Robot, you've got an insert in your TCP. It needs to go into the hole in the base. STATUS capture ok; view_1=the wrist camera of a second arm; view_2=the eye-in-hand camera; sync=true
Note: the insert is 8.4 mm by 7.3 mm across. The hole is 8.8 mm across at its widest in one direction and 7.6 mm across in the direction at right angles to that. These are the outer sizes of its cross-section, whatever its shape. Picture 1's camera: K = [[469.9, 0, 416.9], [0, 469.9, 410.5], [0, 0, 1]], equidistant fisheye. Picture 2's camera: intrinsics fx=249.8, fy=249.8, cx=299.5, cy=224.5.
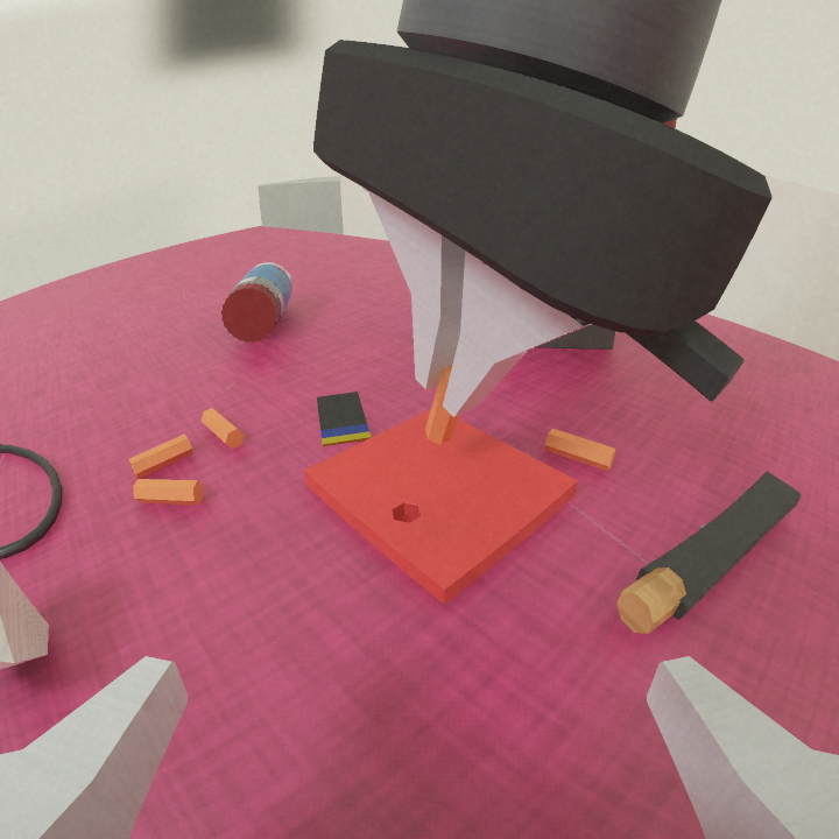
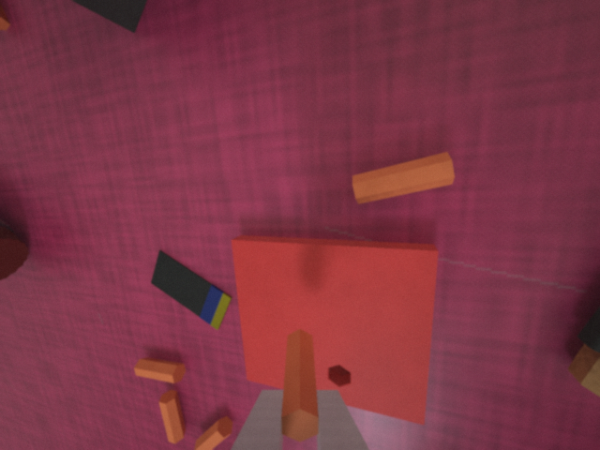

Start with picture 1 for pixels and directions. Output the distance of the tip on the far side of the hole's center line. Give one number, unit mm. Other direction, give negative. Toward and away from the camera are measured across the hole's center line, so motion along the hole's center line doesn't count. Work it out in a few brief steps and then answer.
Picture 1: tip at [438, 434], hole at [406, 512]
Picture 2: tip at [299, 341], hole at [339, 375]
Let g be the gap along the axis, d the offset away from picture 1's camera, and s the offset to the right in picture 1
s ≈ 9.7 mm
In picture 1 it looks 23.0 mm out along the axis: 0.74 g + 0.67 d - 0.03 s = 23.0
In picture 2 it looks -4.8 mm out along the axis: 0.71 g - 0.37 d - 0.6 s = -4.8
Solving: g = 12.4 mm, d = 21.1 mm
=> 21.1

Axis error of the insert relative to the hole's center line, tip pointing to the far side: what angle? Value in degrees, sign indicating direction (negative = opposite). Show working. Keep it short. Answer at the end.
Tip at [438, 434]
10 mm back along its center line: [445, 411]
If it were straight, that would be at [438, 405]
The difference has a component of 4.2 px to the near side
At about 1.72 px/mm, that's 4.2 / 1.72 = 2.4 mm
Its back end leans asin(2.4 / 10) = 14° that way, so its tip points to the far side
=> 14

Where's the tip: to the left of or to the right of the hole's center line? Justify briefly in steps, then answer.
Tip at [438, 434], hole at [406, 512]
Gap along the axis ≈ 12.4 mm
Pushed straight in, it lands at [437, 466]
Its miss has a component of 32.2 px right
Scale that way ≈ 3.32 px/mm
Offset = 32.2 / 3.32 = 9.7 mm
=> right

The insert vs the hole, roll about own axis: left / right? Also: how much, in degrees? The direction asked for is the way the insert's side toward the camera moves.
left, 3°

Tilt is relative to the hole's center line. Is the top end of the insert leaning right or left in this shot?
Right.
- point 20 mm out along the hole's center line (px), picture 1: [403, 454]
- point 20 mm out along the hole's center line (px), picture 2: [326, 433]
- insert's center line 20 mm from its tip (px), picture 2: [299, 405]
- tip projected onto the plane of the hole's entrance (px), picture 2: [311, 317]

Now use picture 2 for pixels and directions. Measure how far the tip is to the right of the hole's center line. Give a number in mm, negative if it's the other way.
-14.8

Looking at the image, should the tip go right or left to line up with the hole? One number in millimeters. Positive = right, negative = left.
14.8
